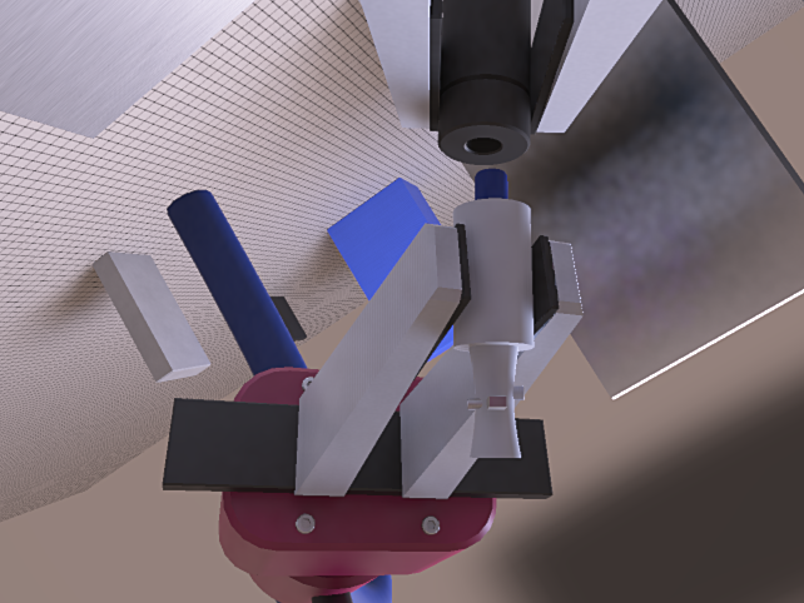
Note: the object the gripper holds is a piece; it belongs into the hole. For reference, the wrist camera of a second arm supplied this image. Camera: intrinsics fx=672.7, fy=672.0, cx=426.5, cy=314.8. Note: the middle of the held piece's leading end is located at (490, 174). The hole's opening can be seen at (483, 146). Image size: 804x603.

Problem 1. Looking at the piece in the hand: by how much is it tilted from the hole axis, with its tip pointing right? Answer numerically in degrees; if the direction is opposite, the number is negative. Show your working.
Tip at (490, 174)
30 mm back along its center line: (493, 351)
If it were straight, that would be at (487, 350)
The difference has a component of 6.3 px right
At about 6.33 px/mm, that's 6.3 / 6.33 = 1.0 mm
Its tail end leans asin(1.0 / 30) = 2° that way, so its tip points left
Answer: -2
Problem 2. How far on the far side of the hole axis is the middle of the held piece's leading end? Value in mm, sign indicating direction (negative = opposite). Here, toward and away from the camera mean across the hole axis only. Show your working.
Tip at (490, 174), hole at (483, 146)
Gap along the axis ≈ 3.4 mm
Pushed straight in, it lands at (491, 155)
Its miss has a component of 8.6 px away from the camera
Scale that way ≈ 2.72 px/mm
Offset = 8.6 / 2.72 = 3.2 mm
Answer: 3.2
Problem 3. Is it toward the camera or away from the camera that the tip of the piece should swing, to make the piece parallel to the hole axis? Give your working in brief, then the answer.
Tip at (490, 174)
30 mm back along its center line: (493, 351)
If it were straight, that would be at (487, 350)
The difference has a component of 1.1 px away from the camera
At about 1.02 px/mm, that's 1.1 / 1.02 = 1.1 mm
Its tail end leans asin(1.1 / 30) = 2° that way, so its tip points toward the camera
Answer: away
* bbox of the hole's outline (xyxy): [466, 138, 501, 154]
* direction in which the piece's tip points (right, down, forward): [0.00, -0.98, 0.18]
